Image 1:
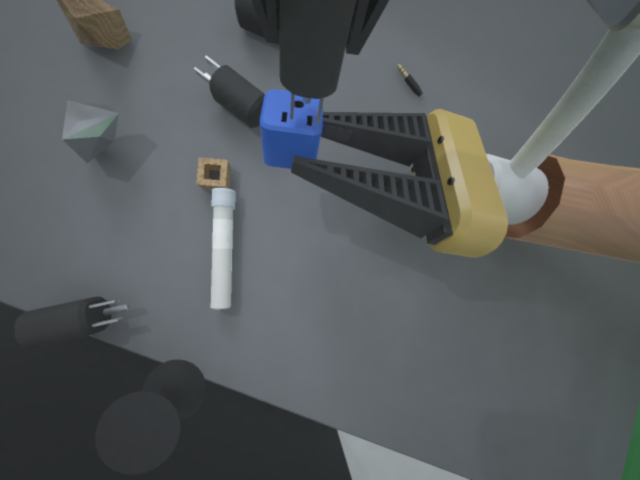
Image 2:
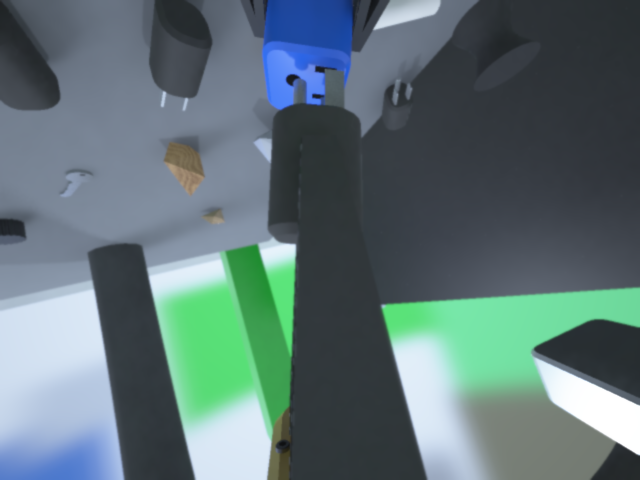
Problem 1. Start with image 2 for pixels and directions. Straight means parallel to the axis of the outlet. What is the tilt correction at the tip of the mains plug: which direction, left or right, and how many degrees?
Right, 2°

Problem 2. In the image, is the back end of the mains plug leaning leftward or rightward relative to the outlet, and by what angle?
Rightward, 2°

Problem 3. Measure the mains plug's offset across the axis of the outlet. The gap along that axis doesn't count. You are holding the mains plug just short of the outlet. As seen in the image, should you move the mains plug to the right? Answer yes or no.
No

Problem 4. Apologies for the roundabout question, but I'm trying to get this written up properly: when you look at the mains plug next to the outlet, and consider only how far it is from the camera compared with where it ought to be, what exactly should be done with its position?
Move it farther from the camera

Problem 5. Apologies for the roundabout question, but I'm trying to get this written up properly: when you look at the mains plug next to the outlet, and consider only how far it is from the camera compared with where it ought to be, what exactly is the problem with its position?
It's too close to the camera

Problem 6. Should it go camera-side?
No.
